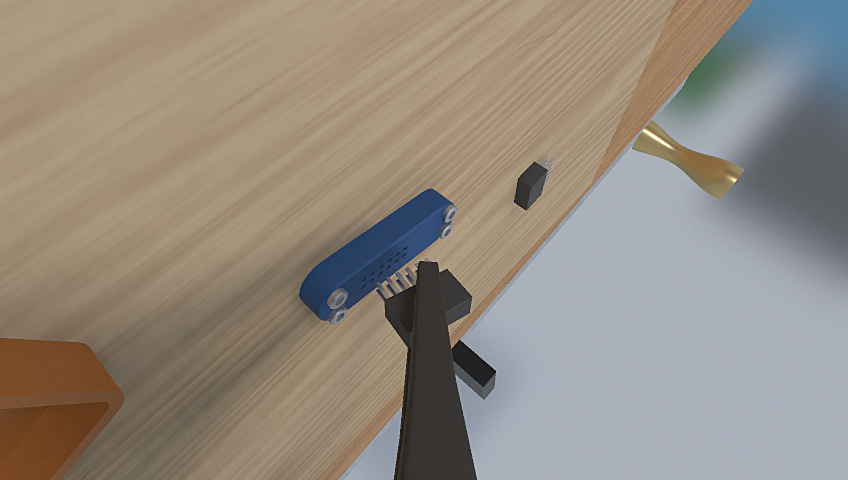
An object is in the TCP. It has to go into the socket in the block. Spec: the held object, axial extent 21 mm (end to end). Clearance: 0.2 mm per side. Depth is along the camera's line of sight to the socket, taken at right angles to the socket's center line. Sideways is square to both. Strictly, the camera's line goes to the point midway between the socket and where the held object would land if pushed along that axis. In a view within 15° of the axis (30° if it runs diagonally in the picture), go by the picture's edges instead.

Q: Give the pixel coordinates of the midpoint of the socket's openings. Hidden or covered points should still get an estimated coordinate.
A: (385, 267)

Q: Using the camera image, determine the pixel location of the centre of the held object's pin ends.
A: (402, 274)

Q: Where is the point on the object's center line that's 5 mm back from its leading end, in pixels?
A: (410, 285)

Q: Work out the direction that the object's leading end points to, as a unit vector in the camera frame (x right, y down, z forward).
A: [-0.55, -0.61, 0.56]

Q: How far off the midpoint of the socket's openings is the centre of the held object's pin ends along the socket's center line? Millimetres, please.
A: 4.5 mm

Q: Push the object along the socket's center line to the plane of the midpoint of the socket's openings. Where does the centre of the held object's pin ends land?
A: (391, 265)

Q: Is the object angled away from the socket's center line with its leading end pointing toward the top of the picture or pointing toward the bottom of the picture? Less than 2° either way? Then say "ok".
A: up

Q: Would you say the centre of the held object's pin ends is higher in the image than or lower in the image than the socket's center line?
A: higher

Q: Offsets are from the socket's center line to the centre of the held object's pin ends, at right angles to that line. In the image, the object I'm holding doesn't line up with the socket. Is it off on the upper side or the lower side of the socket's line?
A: upper

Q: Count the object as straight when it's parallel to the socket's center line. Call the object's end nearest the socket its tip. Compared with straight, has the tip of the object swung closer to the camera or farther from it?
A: farther

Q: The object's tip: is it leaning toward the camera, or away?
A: away

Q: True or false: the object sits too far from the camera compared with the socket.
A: True

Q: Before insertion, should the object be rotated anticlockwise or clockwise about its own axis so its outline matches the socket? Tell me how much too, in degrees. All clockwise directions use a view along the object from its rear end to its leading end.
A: clockwise, 2°
